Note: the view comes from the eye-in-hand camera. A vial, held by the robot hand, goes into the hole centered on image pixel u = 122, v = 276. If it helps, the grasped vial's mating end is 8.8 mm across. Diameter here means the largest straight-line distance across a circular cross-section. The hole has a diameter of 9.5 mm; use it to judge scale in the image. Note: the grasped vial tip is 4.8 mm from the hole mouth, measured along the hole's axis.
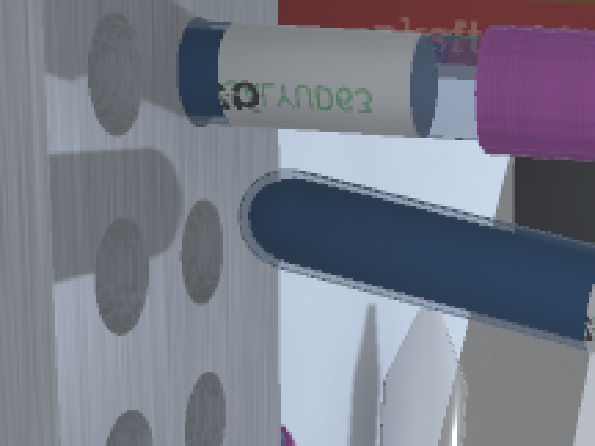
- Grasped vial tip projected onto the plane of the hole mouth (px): x=193, y=204

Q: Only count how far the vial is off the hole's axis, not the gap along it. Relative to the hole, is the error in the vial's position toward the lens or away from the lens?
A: Away from the lens
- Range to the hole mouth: 13.4 cm

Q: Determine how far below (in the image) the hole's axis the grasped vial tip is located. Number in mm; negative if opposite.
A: -6.5

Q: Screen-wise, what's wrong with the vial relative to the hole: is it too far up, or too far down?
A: It's too far up on the screen.

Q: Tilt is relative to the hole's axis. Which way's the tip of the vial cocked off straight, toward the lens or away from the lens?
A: Away

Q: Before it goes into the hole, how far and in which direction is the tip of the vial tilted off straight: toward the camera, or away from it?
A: 7° away from the camera

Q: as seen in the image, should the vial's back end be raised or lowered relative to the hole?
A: it should be raised.

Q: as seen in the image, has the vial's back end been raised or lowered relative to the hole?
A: it's been lowered.
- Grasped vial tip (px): x=246, y=208
